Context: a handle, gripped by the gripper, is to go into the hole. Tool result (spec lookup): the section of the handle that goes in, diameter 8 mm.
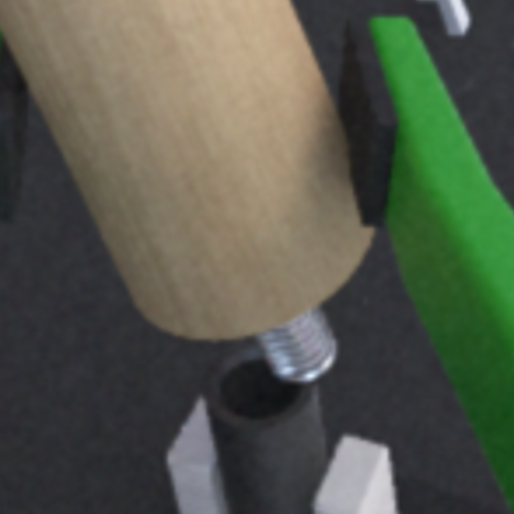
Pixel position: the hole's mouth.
[257, 382]

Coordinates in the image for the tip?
[303, 355]

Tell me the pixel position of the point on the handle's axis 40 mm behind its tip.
[173, 73]

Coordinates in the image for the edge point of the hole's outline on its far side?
[253, 353]

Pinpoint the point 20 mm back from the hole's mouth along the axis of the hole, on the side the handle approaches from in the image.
[232, 247]

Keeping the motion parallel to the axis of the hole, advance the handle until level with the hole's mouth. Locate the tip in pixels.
[308, 386]

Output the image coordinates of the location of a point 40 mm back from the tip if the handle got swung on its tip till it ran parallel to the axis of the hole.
[253, 55]

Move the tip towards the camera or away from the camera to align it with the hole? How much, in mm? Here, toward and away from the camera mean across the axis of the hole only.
away, 2 mm

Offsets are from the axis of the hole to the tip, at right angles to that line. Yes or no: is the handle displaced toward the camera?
Yes

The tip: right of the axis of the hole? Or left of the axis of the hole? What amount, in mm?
right, 6 mm

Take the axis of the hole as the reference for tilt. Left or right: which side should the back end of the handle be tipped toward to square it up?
Right

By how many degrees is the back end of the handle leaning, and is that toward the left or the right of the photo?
12°, toward the left.

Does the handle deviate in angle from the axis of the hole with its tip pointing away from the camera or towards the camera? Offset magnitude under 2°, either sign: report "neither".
neither
